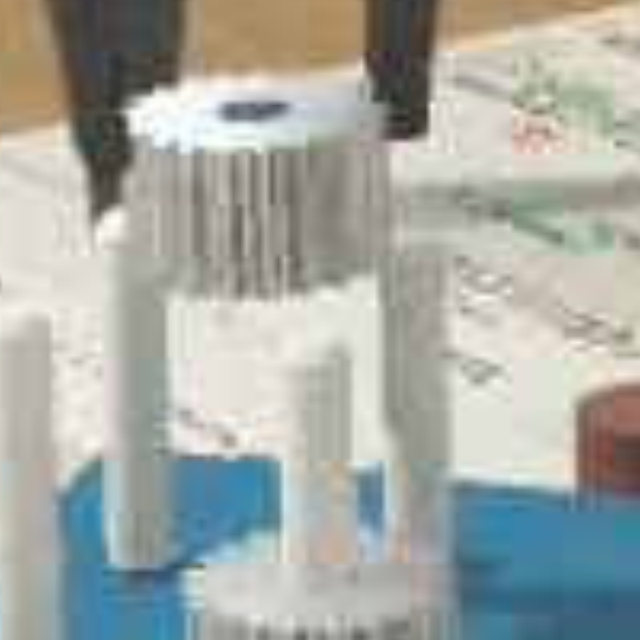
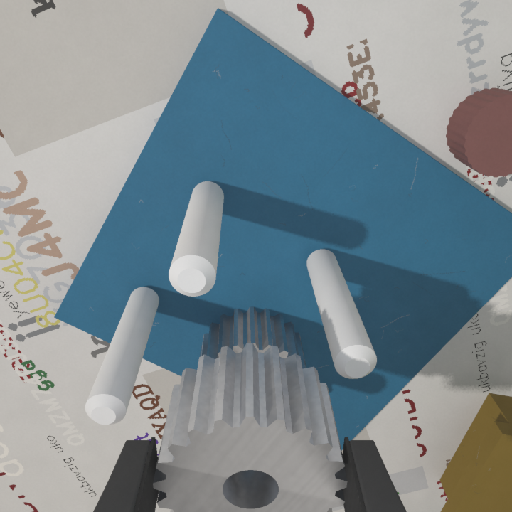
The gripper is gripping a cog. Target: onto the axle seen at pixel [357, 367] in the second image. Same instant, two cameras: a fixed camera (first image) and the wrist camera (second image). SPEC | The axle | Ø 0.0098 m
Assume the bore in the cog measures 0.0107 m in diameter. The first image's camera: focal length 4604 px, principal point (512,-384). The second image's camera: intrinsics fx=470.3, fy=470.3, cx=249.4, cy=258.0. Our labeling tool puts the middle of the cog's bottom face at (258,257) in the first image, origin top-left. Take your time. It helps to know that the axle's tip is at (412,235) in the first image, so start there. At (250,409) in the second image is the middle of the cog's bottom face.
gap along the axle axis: 3 mm
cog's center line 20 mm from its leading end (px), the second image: (250,484)
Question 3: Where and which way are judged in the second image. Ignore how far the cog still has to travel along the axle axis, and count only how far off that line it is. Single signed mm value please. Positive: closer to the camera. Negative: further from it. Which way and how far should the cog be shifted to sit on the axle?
5
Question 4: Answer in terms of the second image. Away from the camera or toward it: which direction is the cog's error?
Away from the camera.
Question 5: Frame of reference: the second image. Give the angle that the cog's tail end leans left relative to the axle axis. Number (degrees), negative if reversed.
1
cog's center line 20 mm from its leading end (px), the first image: (252,119)
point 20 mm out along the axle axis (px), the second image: (381,436)
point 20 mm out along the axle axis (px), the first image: (409,100)
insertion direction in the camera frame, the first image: [0.02, 0.98, 0.19]
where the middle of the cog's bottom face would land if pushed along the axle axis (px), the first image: (259,275)
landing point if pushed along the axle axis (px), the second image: (250,401)
